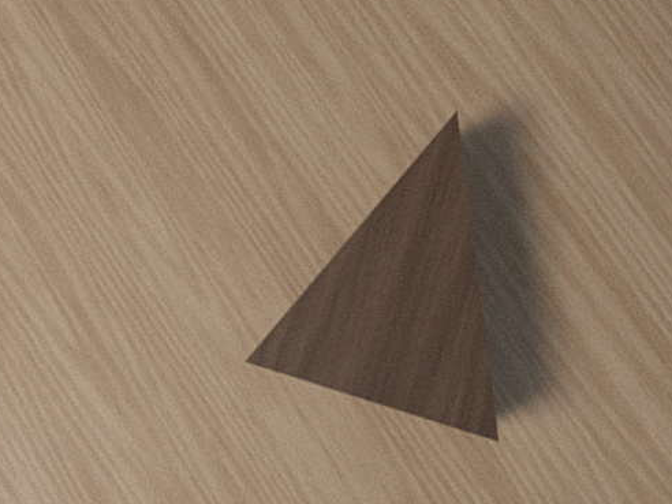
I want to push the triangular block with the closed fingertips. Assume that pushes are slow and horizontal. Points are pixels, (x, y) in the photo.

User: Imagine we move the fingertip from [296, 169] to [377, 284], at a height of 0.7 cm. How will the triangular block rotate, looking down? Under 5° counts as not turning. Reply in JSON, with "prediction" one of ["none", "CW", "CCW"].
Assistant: {"prediction": "none"}
